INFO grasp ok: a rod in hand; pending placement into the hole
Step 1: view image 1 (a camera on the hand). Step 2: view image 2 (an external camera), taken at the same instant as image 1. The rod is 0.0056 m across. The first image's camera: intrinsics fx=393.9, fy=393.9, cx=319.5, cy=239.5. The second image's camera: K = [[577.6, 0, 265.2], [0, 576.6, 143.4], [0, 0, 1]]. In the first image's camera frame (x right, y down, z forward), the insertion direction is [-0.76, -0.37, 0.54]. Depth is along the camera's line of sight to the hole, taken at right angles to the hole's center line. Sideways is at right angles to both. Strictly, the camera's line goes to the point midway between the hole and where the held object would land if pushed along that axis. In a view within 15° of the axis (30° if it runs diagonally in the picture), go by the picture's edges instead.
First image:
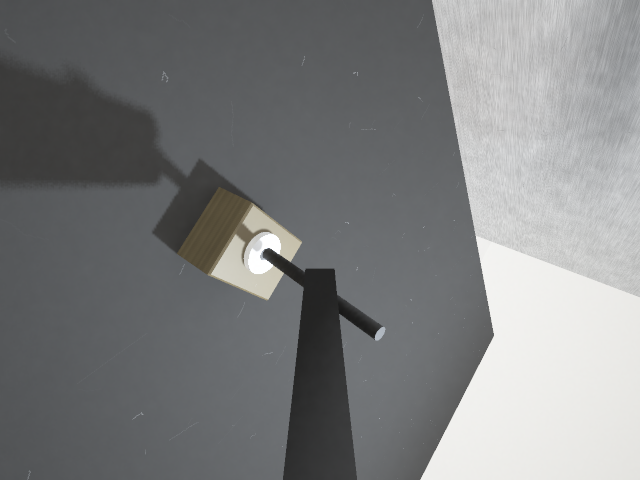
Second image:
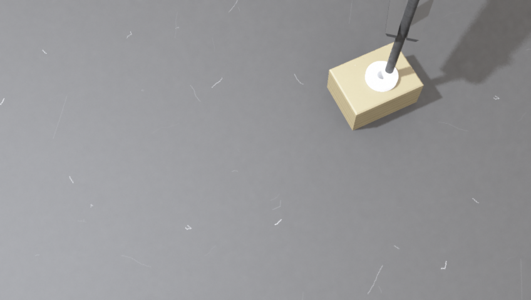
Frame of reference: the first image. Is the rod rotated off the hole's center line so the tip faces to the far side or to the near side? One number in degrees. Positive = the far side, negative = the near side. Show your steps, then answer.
If it were straight, the rod would be seen about 52° from end-on
It's seen about 45° from end-on
Its tail end leans 52 - 45 = 7° to the near side, so its tip points to the far side
So: 7
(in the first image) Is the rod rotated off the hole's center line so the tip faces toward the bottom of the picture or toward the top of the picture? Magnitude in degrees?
Up, 4°
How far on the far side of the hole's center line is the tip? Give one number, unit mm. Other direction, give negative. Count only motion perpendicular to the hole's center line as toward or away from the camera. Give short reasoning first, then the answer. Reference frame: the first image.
The first image: tip at (267, 253), hole at (265, 254)
The second image: tip at (389, 70), hole at (382, 74)
Let g be the gap along the axis, d the offset away from the first image's camera, and s the offset downward in the first image
s ≈ -0.9 mm
In the first image it looks 0.7 mm out along the axis: 0.78 g + 0.62 d = 0.7
In the second image it looks 3.9 mm out along the axis: 0.52 g - 0.6 d + 0.61 s = 3.9
Solving: g = 4.0 mm, d = -3.9 mm
So: -3.9
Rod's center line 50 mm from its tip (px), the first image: (344, 308)
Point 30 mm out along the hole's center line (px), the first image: (312, 281)
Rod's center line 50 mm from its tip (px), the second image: (408, 15)
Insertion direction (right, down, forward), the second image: [0.04, 0.40, 0.92]
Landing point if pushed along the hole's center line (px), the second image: (388, 73)
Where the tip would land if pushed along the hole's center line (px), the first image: (261, 250)
